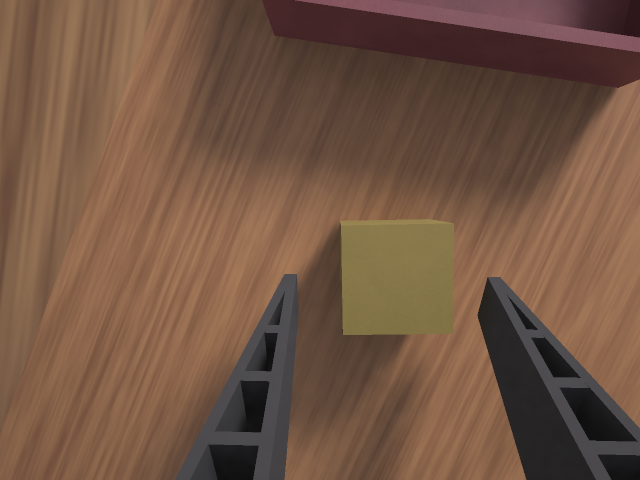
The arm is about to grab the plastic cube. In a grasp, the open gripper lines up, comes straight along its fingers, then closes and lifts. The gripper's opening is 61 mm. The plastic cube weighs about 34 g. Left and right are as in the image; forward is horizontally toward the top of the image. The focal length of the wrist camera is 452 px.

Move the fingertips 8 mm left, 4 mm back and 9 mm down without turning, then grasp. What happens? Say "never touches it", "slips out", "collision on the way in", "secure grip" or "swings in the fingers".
secure grip

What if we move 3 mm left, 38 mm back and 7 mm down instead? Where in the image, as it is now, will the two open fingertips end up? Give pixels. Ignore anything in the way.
[290, 395] and [464, 399]

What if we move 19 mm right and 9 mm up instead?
[354, 299] and [552, 302]

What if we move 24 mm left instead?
[227, 293] and [410, 296]

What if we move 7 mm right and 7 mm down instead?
[319, 290] and [497, 293]
